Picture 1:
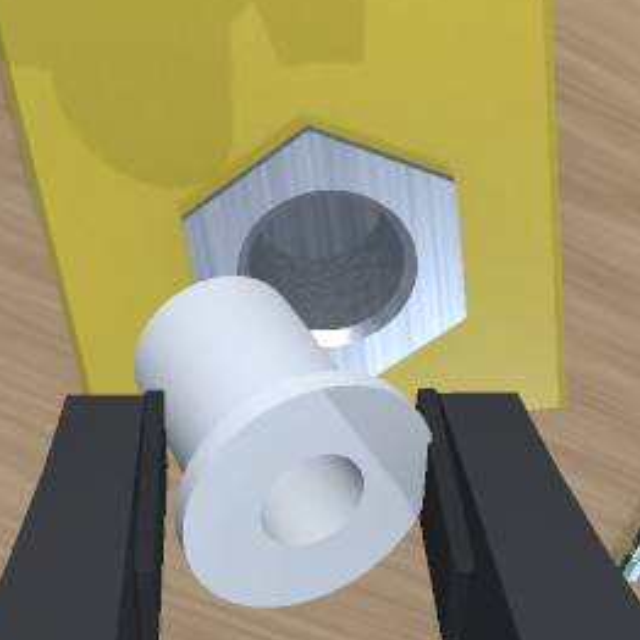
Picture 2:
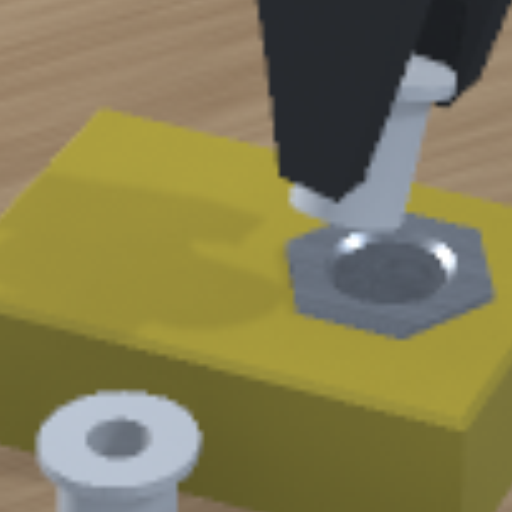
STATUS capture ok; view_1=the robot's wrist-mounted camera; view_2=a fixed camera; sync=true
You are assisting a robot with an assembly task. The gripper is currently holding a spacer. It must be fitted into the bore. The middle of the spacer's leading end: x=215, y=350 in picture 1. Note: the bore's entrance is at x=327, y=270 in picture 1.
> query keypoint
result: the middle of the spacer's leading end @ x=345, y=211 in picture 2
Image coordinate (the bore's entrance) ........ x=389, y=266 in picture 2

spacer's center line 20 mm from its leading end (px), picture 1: x=304, y=487
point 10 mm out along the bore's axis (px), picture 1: x=335, y=322
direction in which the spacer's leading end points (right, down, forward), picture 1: [-0.35, -0.44, 0.83]
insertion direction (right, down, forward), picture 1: [0.00, -0.45, 0.89]
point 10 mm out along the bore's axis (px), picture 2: x=391, y=206
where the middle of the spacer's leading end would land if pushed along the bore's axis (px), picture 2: x=343, y=305
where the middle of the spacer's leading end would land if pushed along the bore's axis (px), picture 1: x=215, y=267
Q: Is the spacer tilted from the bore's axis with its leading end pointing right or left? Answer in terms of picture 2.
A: left
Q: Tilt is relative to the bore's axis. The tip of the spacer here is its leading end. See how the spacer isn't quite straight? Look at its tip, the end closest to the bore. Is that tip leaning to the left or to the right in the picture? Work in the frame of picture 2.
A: Left
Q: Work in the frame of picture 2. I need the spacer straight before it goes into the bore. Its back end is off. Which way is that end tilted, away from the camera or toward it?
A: Away from the camera.
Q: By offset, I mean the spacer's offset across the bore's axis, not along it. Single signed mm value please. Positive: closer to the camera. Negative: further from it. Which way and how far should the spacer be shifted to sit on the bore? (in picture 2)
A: -9.8
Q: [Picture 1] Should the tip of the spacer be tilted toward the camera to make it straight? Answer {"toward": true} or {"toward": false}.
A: {"toward": false}
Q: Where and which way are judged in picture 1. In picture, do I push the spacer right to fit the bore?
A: Yes
